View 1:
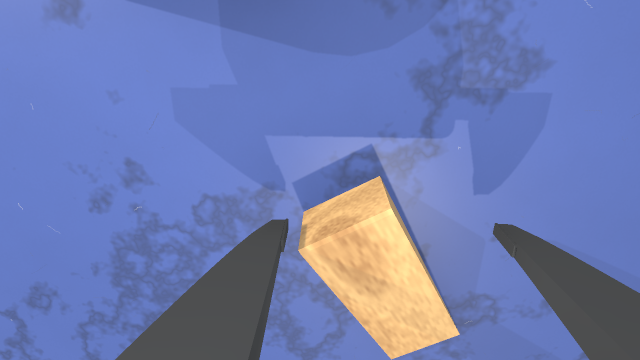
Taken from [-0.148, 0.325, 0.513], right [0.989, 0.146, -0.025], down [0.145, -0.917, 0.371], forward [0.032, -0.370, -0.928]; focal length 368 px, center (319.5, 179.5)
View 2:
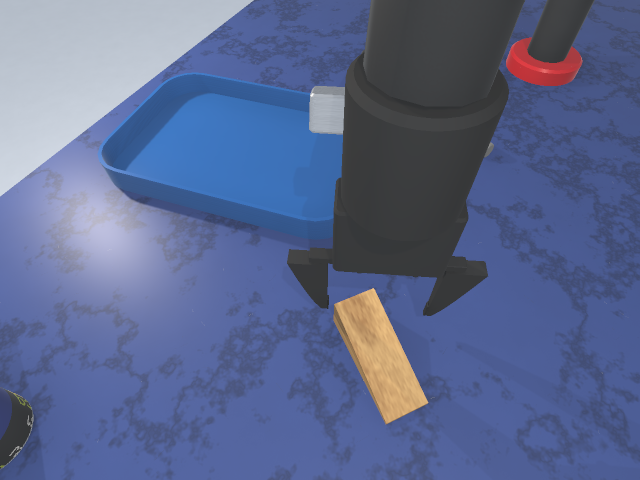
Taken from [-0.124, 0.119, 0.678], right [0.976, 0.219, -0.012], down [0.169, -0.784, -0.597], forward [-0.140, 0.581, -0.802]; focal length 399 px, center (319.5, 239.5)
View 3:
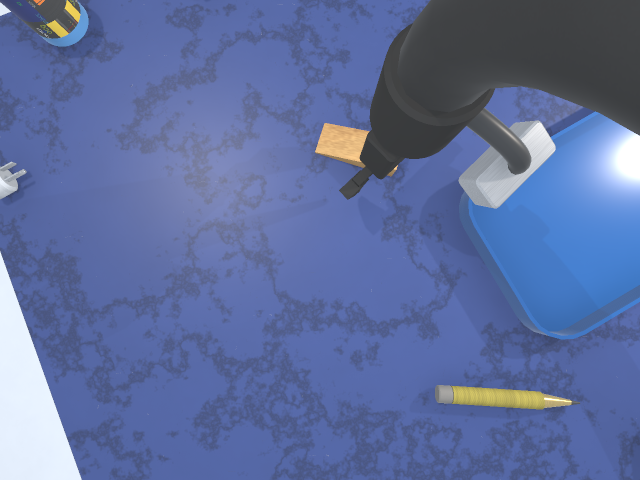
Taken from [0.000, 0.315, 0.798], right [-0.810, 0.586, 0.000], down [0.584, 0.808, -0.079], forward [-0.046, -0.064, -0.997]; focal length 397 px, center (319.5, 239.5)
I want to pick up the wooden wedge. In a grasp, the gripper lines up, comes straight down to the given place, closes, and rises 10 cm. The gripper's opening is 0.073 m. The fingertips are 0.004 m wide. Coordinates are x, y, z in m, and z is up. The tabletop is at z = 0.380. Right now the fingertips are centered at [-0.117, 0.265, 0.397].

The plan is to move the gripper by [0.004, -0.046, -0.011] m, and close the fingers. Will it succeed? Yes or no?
Yes

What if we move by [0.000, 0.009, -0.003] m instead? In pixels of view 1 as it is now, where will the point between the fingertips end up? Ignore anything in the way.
[394, 199]

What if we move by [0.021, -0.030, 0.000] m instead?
[425, 300]
